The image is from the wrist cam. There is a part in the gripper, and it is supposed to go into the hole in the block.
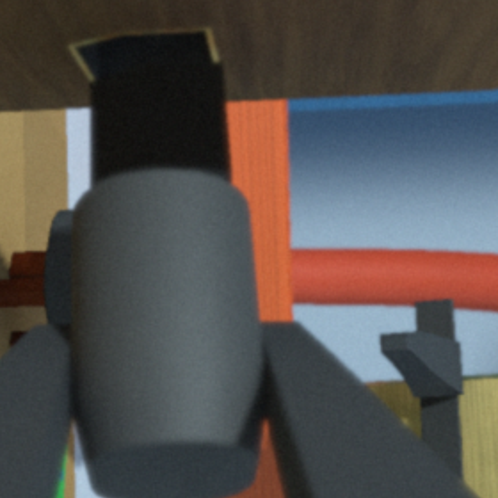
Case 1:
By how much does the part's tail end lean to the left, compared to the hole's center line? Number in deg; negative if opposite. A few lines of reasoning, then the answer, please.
Tip at [157, 116]
30 mm back along its center line: [167, 344]
If it were straight, that would be at [160, 369]
The difference has a component of 6.2 px to the right
At about 9.09 px/mm, that's 6.2 / 9.09 = 0.7 mm
Its tail end leans asin(0.7 / 30) = 1° that way, so its tip points to the left
Answer: -1
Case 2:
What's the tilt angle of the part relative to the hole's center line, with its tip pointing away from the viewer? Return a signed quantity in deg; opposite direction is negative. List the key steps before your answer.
If it were straight, the part would be seen about 73° from end-on
It's seen about 51° from end-on
Its tail end leans 73 - 51 = 22° toward the viewer, so its tip points away from the viewer
Answer: 22
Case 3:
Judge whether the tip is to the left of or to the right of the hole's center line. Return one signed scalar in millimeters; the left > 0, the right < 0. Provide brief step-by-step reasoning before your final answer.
Tip at [157, 116], hole at [150, 64]
Gap along the axis ≈ 6.0 mm
Pushed straight in, it lands at [156, 66]
Its miss has a component of 6.3 px to the right
Scale that way ≈ 8.48 px/mm
Offset = 6.3 / 8.48 = 0.7 mm
Answer: -0.7
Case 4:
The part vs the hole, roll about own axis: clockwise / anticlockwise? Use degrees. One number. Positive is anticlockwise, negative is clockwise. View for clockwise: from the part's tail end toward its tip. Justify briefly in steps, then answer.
Across its tip, its midline runs from [94, 117] to [219, 114]
Matched to the hole, that would run from [95, 123] to [219, 108]
So it's rolled about 8° clockwise
Answer: -8
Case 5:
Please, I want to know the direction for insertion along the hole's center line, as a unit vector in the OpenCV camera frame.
[-0.02, -1.00, 0.08]
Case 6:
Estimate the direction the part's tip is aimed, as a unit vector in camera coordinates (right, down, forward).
[-0.07, -0.90, 0.44]
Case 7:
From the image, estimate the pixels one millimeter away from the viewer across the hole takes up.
3.0
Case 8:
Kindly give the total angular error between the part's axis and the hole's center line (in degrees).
22°
